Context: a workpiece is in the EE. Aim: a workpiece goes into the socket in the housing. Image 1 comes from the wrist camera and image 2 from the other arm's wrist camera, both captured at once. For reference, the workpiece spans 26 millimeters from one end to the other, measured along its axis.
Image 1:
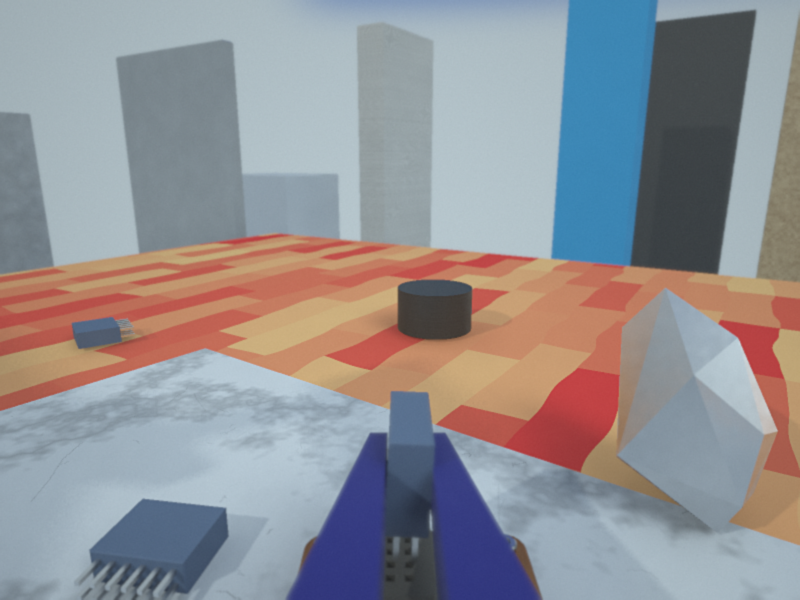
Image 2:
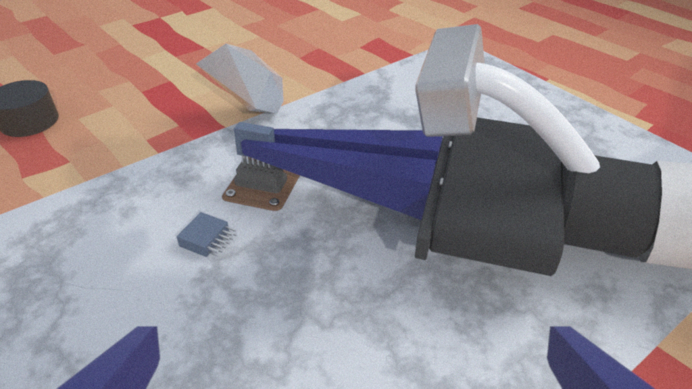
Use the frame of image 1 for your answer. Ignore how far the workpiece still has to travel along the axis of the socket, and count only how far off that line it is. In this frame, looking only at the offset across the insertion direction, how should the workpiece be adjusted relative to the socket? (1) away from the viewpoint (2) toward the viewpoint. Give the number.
2
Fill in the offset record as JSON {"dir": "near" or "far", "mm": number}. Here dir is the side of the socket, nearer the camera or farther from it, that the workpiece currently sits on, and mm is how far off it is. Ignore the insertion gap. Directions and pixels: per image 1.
{"dir": "far", "mm": 1.4}
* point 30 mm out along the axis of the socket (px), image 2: (254, 127)
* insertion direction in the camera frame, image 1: [0.00, 0.97, 0.25]
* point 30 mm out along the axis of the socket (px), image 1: (400, 409)
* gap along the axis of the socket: 2.5 mm
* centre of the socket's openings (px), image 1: (400, 545)
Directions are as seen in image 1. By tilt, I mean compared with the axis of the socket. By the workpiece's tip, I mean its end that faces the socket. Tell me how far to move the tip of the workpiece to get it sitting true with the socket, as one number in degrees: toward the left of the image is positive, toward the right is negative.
-3°
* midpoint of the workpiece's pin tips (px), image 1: (404, 530)
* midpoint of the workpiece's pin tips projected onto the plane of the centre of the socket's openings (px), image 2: (257, 166)
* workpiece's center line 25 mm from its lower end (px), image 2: (253, 128)
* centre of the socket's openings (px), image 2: (259, 167)
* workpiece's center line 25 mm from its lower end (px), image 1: (410, 418)
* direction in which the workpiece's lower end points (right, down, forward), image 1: [-0.05, 0.97, 0.25]
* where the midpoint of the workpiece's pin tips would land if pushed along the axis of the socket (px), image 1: (404, 540)
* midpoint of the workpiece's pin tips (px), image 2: (257, 163)
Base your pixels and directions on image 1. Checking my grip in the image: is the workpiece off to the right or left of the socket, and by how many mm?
Right, 0.8 mm
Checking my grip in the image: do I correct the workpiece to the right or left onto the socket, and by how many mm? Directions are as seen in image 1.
Left, 0.8 mm
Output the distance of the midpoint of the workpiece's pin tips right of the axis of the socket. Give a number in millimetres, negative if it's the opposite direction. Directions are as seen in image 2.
-0.9
